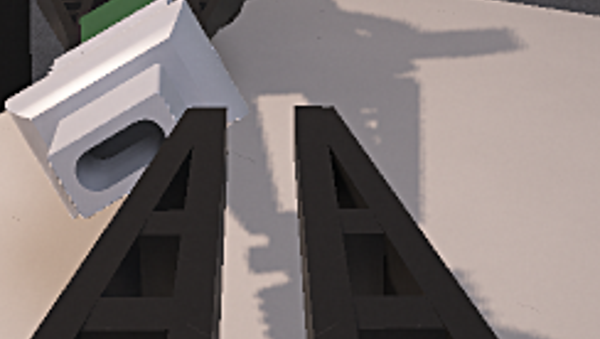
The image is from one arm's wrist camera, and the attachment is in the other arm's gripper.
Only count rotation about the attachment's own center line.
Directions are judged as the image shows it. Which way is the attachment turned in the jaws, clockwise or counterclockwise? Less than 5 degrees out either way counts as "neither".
counterclockwise
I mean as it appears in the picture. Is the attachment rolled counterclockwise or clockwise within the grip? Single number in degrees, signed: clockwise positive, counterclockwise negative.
-26
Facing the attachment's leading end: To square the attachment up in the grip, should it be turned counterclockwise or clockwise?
clockwise
